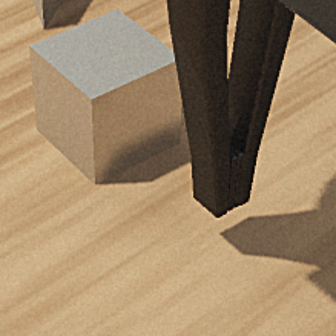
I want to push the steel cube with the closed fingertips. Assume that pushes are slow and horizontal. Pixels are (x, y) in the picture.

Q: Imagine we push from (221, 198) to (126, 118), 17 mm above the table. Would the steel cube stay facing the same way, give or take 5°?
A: Yes
